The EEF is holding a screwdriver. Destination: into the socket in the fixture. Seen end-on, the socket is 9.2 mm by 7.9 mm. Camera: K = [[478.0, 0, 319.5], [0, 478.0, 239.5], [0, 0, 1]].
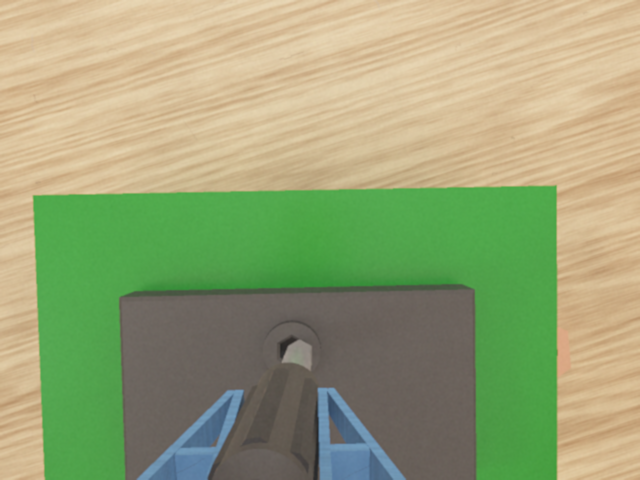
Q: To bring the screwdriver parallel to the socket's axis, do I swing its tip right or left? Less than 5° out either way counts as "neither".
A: neither

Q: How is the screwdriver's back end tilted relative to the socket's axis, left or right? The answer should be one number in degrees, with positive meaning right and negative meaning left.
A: -3

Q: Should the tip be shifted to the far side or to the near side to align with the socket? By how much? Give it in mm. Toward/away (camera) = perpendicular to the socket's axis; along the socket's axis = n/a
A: far side, 0.7 mm

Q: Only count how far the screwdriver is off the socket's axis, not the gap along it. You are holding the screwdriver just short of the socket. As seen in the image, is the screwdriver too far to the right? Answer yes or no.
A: Yes

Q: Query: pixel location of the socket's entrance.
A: (291, 351)

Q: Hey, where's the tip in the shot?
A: (300, 352)

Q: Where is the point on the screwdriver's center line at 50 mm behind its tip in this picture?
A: (282, 414)

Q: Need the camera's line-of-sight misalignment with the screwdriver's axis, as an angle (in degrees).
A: 16°

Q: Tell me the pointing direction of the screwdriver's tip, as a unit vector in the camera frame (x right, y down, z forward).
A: [0.03, -0.03, 1.00]

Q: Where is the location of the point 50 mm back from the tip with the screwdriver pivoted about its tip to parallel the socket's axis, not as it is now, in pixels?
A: (294, 414)

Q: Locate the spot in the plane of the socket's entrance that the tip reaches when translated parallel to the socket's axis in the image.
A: (300, 350)
